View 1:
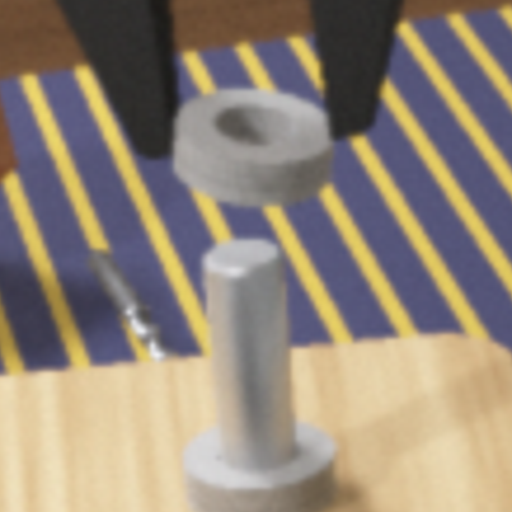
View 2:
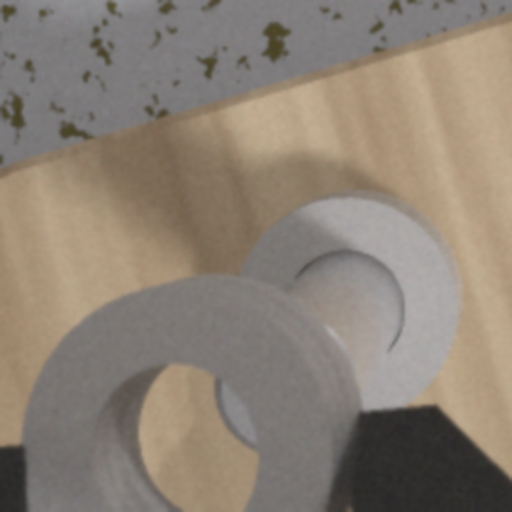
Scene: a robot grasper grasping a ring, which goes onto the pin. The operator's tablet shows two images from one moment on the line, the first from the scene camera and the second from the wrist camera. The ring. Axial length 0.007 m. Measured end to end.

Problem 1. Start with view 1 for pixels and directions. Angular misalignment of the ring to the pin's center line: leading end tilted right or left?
Left
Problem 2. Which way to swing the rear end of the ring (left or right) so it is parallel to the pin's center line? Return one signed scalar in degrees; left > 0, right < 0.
9
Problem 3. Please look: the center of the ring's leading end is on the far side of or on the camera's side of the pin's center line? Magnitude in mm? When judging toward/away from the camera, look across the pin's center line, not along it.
Camera's side, 0.4 mm
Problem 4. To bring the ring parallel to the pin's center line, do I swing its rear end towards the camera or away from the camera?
Away
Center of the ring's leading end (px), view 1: [251, 169]
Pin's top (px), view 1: [242, 252]
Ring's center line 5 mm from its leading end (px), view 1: [255, 136]
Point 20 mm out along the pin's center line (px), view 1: [231, 113]
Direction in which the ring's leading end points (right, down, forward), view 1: [-0.10, 0.88, 0.47]
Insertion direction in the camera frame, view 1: [0.07, 0.92, 0.39]
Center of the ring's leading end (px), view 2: [217, 432]
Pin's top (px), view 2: [283, 387]
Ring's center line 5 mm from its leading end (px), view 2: [184, 449]
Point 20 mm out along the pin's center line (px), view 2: [220, 466]
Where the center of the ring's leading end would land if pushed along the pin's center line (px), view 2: [255, 388]
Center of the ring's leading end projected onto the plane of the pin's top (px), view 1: [257, 253]
